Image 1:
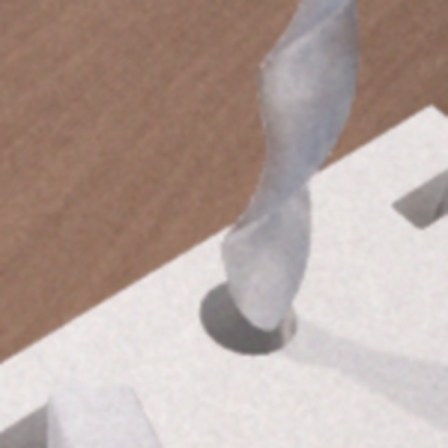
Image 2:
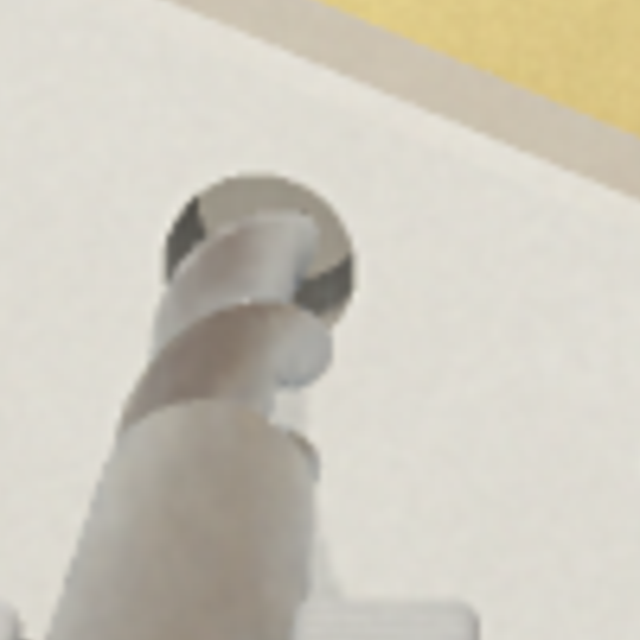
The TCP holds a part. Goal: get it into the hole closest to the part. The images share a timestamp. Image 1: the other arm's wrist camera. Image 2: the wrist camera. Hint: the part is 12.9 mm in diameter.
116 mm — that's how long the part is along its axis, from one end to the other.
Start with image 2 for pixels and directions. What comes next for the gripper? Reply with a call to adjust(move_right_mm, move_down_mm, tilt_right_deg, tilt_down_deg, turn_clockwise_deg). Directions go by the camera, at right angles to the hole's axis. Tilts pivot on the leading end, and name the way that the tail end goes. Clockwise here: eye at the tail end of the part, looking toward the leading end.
adjust(-0.1, 0.0, -2, 1, 0)
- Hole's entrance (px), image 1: (248, 316)
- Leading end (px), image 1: (252, 299)
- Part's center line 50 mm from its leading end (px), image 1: (316, 40)
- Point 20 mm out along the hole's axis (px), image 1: (270, 229)
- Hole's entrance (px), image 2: (259, 268)
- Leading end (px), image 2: (256, 279)
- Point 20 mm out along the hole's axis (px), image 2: (238, 327)
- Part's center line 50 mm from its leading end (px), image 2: (220, 442)
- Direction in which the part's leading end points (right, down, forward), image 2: [-0.03, -0.26, 0.97]
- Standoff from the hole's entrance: 4.1 mm
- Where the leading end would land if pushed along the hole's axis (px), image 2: (260, 268)
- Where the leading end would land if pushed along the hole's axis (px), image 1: (248, 316)
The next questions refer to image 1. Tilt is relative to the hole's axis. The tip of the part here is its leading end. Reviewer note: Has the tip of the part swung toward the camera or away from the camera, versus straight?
The tip has swung 2° toward the camera.
